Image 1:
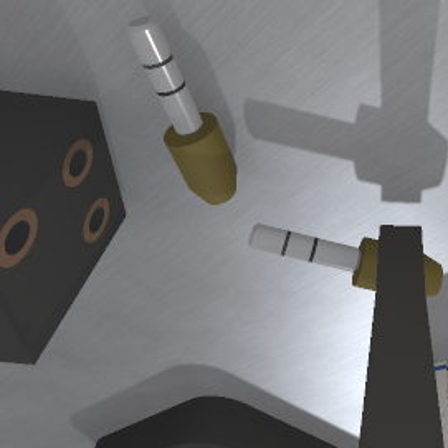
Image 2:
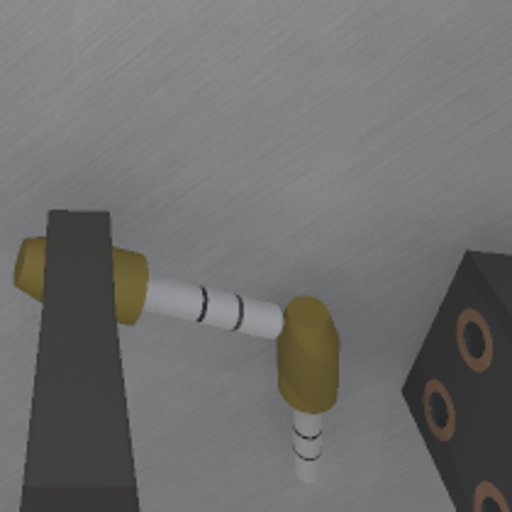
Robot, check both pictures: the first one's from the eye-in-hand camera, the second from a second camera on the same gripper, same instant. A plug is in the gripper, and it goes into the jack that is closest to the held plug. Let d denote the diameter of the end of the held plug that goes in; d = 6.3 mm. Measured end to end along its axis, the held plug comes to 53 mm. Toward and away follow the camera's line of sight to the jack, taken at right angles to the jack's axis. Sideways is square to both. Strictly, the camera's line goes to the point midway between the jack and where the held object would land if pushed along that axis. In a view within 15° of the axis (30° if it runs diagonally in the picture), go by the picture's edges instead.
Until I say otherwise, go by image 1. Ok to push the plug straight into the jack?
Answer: Not yet. Tilt the plug's rear end 7° up in the image and 8° closer to the camera, pivoting on its tip. Then slide it straight in.
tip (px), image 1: (250, 234)
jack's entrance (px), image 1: (96, 219)
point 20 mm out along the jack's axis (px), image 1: (174, 228)
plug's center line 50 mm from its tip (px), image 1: (427, 277)
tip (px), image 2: (277, 322)
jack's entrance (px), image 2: (474, 339)
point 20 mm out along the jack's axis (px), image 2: (377, 330)
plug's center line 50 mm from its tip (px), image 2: (35, 265)
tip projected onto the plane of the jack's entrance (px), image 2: (472, 341)
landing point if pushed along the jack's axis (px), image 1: (96, 218)
